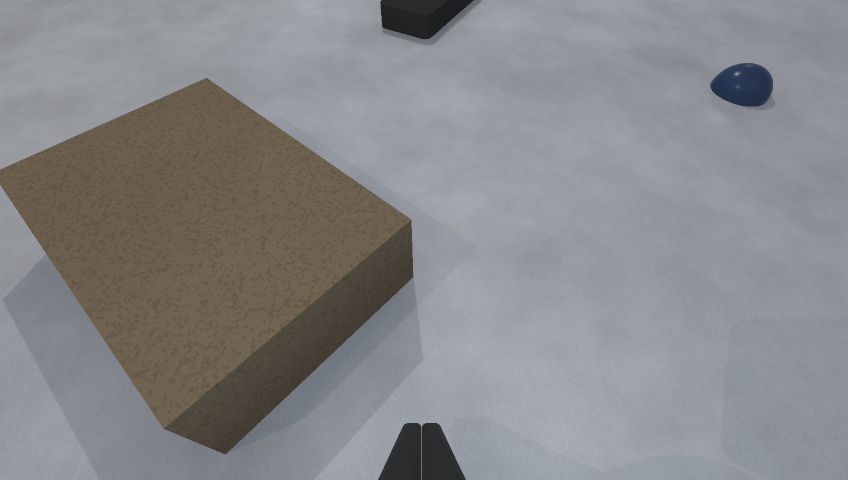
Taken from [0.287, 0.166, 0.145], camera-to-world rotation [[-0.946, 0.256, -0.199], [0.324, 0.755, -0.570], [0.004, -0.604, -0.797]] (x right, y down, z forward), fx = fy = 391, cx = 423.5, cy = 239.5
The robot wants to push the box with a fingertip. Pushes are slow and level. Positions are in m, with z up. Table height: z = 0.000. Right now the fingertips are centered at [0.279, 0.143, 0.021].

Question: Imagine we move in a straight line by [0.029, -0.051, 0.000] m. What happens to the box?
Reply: It slides along with almost no turn.

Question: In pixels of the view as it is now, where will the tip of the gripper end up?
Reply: [296, 308]

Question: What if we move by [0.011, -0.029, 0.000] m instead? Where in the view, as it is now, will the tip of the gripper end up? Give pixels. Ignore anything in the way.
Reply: [360, 350]

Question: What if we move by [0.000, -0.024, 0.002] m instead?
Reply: [397, 351]

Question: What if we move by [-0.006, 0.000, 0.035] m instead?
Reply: [448, 385]

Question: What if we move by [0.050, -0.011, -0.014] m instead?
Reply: [256, 459]
